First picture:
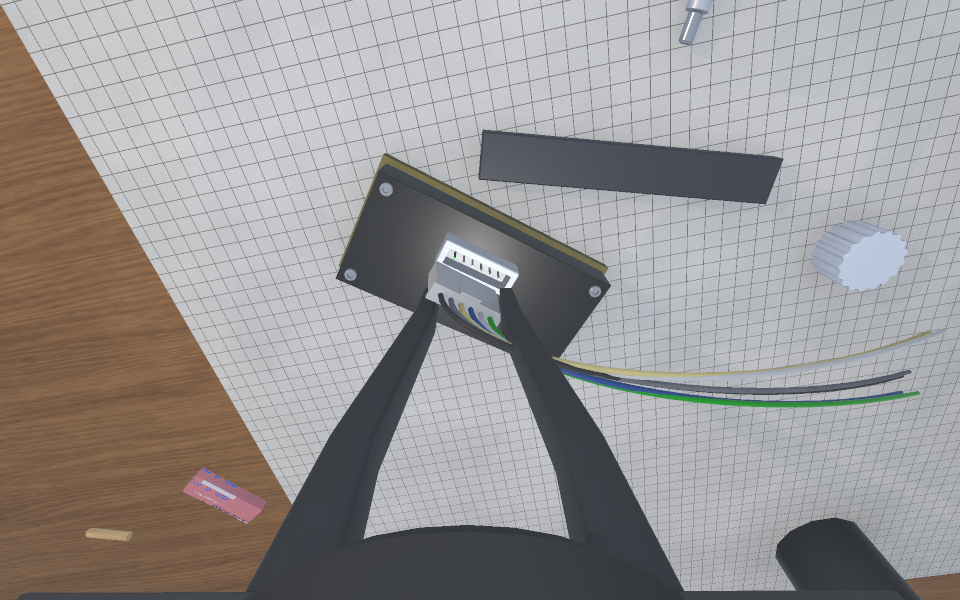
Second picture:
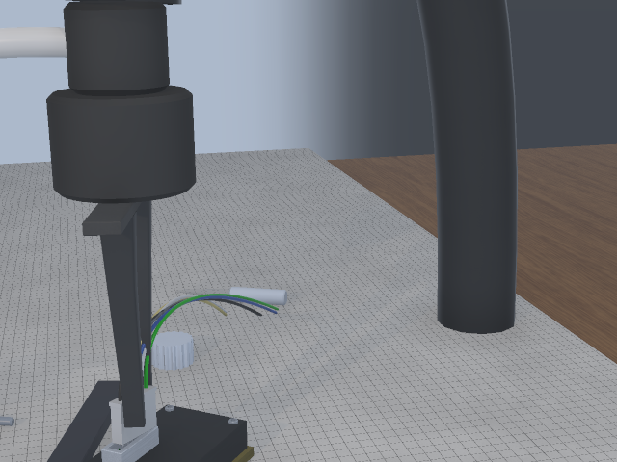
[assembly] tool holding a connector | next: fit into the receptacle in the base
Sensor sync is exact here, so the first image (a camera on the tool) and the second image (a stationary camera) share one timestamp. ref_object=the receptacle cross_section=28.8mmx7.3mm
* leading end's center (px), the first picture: [462, 282]
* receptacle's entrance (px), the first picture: [477, 269]
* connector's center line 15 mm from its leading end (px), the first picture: [464, 298]
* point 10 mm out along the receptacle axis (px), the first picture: [477, 279]
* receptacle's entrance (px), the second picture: [130, 437]
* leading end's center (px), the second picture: [135, 434]
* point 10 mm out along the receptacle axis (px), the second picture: [129, 419]
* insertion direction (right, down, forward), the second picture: [0.01, 0.97, 0.26]
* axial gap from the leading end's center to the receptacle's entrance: 5 mm
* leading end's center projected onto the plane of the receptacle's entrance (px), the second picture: [135, 442]
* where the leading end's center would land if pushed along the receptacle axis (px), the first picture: [462, 277]
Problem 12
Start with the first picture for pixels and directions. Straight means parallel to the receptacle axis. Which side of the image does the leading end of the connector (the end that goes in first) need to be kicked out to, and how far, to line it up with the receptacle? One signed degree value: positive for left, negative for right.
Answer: -4°
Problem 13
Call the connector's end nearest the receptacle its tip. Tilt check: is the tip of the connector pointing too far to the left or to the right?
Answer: left
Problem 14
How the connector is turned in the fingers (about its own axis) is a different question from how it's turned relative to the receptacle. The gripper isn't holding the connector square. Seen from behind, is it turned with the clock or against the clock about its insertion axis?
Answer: It's turned with the clock.
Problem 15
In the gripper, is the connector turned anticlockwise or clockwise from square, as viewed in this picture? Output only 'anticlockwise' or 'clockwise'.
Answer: clockwise
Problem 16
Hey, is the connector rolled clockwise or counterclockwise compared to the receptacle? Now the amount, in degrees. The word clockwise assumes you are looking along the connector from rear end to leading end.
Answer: 3° clockwise
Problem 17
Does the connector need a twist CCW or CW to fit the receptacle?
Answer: It needs a 3° twist CCW.
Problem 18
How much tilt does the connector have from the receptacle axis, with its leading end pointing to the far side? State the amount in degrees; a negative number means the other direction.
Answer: 0
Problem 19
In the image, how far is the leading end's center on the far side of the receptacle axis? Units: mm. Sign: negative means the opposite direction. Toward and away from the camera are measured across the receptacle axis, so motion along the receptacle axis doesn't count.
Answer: 4
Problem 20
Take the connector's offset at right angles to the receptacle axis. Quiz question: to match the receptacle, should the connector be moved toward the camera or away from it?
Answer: Toward it
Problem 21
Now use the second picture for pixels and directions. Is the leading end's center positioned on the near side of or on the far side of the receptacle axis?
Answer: near side
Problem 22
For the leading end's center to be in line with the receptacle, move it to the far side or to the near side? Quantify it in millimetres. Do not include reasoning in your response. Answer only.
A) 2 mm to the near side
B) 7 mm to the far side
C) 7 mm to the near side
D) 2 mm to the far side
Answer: B
